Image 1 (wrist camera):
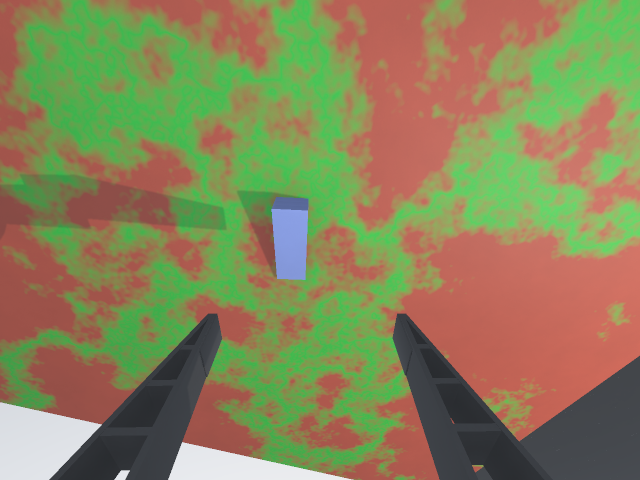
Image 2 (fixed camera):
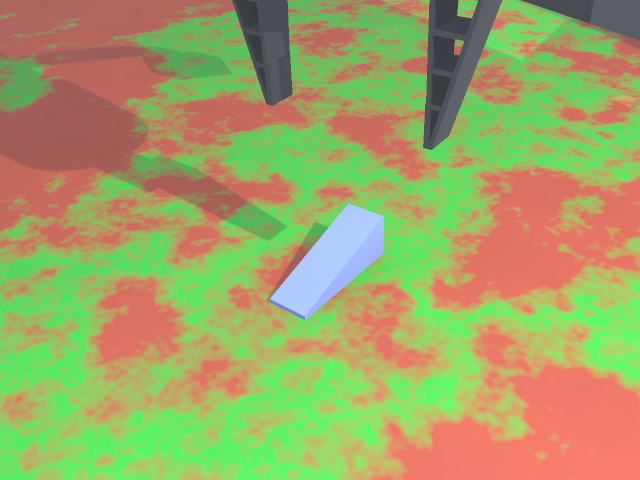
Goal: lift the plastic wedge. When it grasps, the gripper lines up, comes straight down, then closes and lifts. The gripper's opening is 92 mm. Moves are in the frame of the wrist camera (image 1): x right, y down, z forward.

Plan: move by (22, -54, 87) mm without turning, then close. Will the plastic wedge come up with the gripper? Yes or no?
No
